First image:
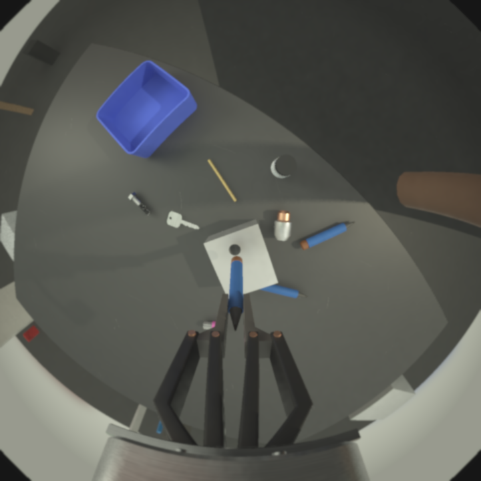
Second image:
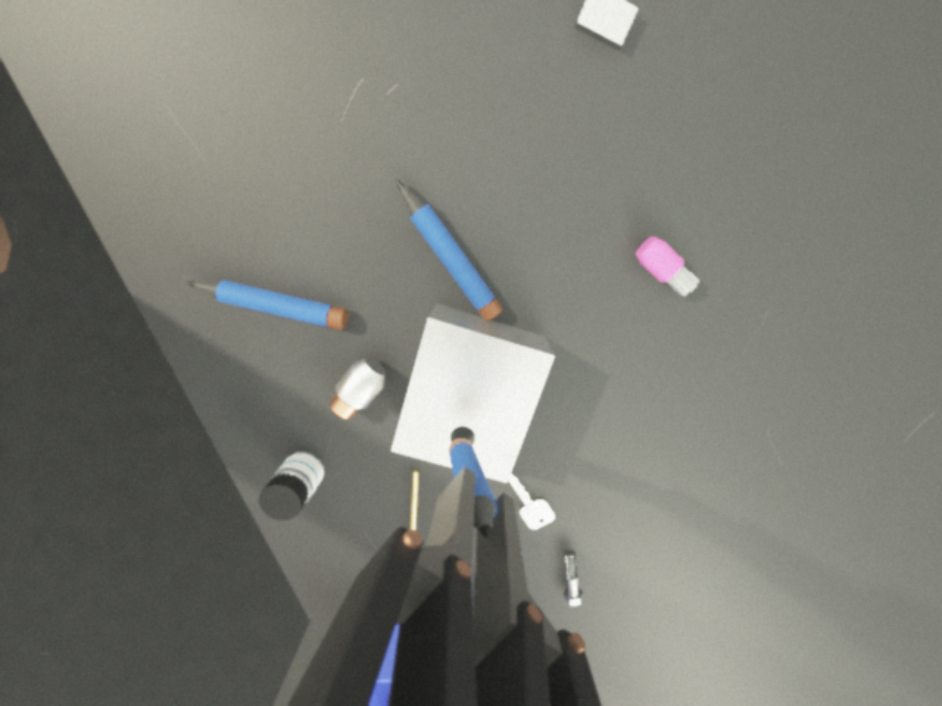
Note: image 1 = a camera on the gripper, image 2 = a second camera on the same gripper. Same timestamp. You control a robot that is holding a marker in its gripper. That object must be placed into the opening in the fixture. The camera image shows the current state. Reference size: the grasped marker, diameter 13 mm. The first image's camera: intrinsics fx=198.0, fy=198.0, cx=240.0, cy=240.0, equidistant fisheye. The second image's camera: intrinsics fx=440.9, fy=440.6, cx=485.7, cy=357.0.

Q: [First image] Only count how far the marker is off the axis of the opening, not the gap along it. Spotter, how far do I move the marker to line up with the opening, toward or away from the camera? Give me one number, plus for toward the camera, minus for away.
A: +4 mm

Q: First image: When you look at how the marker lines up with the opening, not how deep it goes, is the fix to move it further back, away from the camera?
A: No

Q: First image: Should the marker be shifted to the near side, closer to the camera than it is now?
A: Yes

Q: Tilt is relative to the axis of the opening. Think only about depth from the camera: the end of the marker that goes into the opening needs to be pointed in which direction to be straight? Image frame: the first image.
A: Away from the camera

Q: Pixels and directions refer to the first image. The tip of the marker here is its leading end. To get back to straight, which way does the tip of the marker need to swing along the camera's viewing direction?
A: Away from the camera

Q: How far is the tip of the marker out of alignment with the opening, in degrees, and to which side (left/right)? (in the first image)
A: 2.3 degrees, left

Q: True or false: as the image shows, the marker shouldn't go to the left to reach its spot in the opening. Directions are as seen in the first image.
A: False

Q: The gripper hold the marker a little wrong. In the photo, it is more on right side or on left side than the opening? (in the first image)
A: Right side

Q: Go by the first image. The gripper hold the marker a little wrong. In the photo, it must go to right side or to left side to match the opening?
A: Left side
